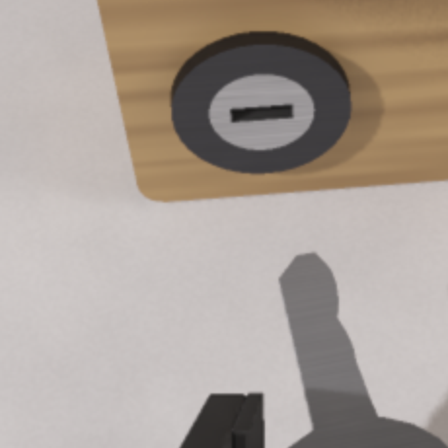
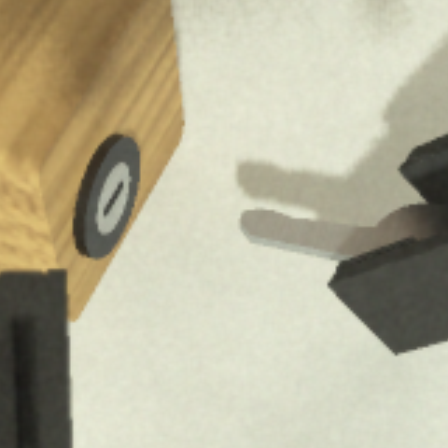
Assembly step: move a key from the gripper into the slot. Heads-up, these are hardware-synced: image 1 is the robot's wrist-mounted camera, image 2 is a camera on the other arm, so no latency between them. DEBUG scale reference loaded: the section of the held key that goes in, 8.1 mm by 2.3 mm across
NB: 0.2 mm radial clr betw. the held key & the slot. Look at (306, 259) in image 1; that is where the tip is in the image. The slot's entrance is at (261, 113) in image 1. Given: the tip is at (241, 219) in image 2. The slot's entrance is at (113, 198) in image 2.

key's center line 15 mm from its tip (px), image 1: (330, 358)
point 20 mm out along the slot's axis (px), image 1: (272, 231)
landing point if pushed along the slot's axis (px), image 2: (122, 184)
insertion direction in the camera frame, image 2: [-0.93, -0.29, 0.23]
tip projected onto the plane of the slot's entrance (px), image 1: (291, 111)
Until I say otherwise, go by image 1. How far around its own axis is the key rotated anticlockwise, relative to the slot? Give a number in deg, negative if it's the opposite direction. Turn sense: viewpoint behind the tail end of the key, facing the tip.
0.0
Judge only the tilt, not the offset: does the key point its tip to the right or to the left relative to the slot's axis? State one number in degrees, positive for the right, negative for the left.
-6.6
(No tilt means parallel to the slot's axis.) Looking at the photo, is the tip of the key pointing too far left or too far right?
It's pointing too far left.
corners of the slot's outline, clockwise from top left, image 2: (122, 178), (123, 187), (104, 219), (103, 210)
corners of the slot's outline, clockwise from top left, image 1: (229, 108), (292, 103), (293, 117), (231, 122)
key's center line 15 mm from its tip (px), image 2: (318, 235)
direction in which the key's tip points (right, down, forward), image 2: [-0.97, -0.21, 0.15]
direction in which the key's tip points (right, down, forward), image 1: [-0.21, -0.87, 0.44]
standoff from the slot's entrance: 24.7 mm
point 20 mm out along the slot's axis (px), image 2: (209, 227)
